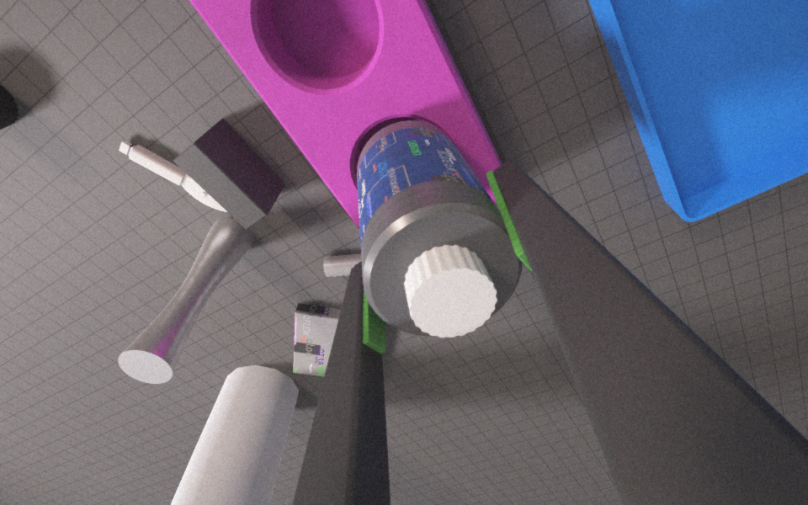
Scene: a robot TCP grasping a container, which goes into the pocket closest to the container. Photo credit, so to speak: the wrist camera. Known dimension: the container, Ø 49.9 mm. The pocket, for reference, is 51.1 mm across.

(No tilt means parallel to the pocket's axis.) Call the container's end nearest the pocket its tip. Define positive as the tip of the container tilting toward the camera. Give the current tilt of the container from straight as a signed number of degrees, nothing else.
-4.5
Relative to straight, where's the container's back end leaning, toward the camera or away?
It's leaning toward the camera.
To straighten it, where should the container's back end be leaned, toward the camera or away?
It should be leaned away from the camera.
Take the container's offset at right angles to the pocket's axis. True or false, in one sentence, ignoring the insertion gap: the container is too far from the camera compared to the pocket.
False, it is not too far from the camera.
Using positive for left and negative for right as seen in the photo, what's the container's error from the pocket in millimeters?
-1.9 mm
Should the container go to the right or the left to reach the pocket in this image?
The left
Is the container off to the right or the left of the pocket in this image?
The right
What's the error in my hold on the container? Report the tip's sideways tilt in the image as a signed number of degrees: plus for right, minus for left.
-8.4°
